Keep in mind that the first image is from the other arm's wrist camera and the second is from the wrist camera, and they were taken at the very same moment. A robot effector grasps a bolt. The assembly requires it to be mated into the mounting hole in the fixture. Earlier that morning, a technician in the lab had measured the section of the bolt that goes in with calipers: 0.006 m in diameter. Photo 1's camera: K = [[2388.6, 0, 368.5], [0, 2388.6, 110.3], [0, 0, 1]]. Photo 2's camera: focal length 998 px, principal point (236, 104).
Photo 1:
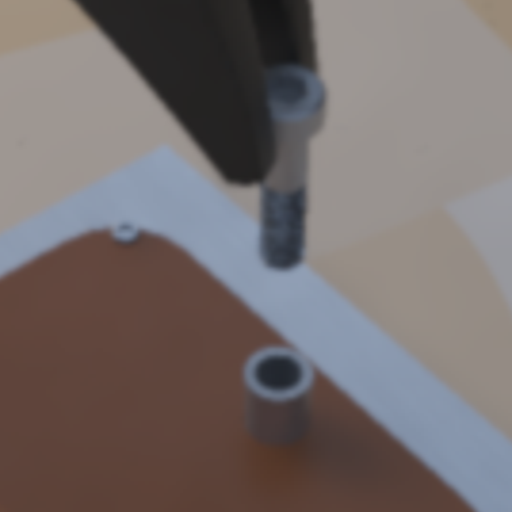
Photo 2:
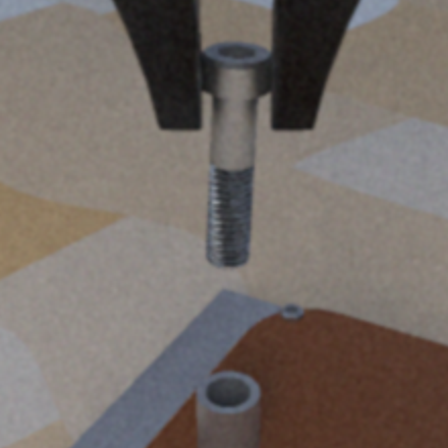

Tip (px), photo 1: (281, 254)
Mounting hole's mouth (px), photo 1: (278, 372)
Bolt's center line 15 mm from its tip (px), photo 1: (284, 173)
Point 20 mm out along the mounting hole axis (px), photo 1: (281, 267)
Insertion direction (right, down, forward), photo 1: [-0.04, 0.74, 0.67]
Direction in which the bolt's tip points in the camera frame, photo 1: [-0.05, 0.71, 0.71]
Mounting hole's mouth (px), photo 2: (228, 392)
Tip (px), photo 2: (227, 258)
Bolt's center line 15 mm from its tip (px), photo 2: (232, 157)
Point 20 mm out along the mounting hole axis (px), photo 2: (227, 273)
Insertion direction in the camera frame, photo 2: [0.00, 0.92, 0.40]
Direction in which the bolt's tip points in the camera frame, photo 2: [-0.04, 0.93, 0.38]
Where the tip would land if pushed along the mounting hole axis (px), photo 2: (228, 392)
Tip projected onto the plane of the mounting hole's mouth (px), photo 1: (278, 372)

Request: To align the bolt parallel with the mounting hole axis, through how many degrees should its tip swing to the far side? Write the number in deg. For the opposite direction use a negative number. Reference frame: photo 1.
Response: -3

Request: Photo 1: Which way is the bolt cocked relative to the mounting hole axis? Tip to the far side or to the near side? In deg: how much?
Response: Far side, 3°

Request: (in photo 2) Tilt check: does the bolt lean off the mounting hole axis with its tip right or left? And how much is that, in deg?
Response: Left, 3°

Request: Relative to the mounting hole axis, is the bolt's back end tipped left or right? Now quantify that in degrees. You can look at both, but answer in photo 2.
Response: Right, 3°
